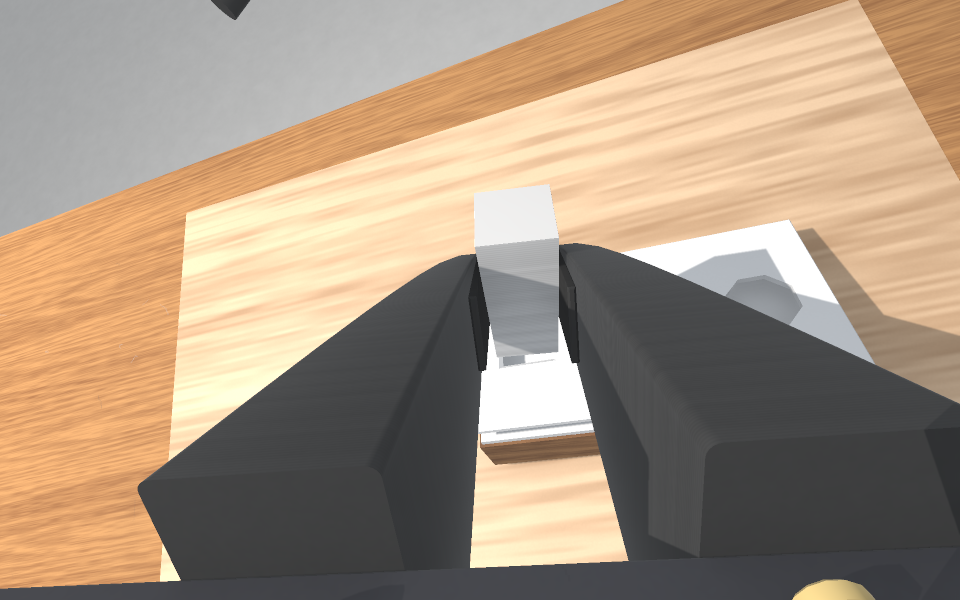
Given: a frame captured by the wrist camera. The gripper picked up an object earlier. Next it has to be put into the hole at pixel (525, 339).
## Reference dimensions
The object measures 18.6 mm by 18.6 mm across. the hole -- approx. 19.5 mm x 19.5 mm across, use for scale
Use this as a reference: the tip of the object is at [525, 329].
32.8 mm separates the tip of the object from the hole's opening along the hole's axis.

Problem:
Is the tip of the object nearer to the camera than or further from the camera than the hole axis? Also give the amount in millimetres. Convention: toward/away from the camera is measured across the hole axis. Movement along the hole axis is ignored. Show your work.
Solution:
Tip at [525, 329], hole at [525, 339]
Gap along the axis ≈ 32.8 mm
Pushed straight in, it lands at [544, 376]
Its miss has a component of 41.2 px nearer to the camera
Scale that way ≈ 2.28 px/mm
Offset = 41.2 / 2.28 = 18.1 mm
Answer: 18.1 mm nearer
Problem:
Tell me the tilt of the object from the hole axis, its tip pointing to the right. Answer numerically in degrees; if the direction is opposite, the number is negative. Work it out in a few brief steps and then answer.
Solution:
Tip at [525, 329]
30 mm back along its center line: [518, 265]
If it were straight, that would be at [500, 269]
The difference has a component of 18.5 px to the right
At about 3.81 px/mm, that's 18.5 / 3.81 = 4.9 mm
Its tail end leans asin(4.9 / 30) = 9° that way, so its tip points to the left
Answer: -9
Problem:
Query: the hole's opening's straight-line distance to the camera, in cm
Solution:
18.2 cm
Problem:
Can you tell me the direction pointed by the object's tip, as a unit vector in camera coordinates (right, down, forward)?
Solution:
[0.13, 0.61, 0.78]
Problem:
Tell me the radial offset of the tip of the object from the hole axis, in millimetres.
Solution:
18.1
